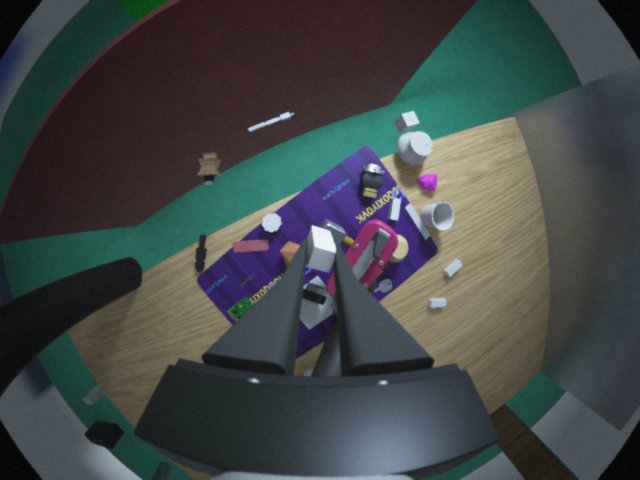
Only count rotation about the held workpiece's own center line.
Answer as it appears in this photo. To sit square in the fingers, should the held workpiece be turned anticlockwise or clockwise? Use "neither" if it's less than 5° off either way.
anticlockwise
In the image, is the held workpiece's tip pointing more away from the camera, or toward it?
away
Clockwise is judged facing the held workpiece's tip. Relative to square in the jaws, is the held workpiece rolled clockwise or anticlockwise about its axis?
anticlockwise
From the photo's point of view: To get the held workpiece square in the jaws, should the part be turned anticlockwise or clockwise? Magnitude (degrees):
anticlockwise, 19°
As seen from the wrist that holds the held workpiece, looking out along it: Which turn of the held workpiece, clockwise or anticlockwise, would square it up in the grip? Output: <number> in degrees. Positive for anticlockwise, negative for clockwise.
+19
